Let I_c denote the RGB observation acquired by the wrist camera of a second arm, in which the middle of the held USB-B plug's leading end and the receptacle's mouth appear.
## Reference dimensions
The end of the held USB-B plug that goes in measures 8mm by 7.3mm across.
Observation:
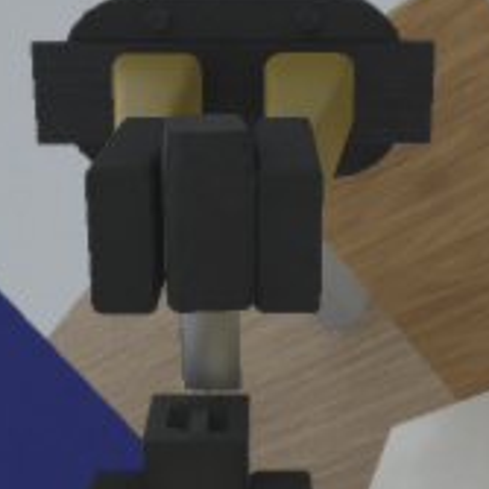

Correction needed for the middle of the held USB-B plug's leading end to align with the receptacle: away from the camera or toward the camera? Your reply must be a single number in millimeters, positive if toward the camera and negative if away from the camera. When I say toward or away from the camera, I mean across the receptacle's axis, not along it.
6.5
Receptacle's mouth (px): [198, 416]
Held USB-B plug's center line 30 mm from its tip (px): [206, 156]

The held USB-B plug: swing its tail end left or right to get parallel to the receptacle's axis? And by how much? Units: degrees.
0°

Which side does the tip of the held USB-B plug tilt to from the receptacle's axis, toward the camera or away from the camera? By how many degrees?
Toward, 1°
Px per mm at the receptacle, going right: 7.9
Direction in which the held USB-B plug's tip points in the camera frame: [0.00, 0.95, 0.32]
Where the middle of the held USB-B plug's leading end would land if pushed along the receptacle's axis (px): [210, 394]
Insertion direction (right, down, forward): [0.00, 0.94, 0.33]
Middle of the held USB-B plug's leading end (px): [210, 379]
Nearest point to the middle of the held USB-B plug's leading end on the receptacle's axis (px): [197, 401]

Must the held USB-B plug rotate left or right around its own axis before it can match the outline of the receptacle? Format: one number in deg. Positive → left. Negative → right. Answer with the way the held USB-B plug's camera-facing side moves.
7
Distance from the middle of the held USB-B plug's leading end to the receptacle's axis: 6.7 mm
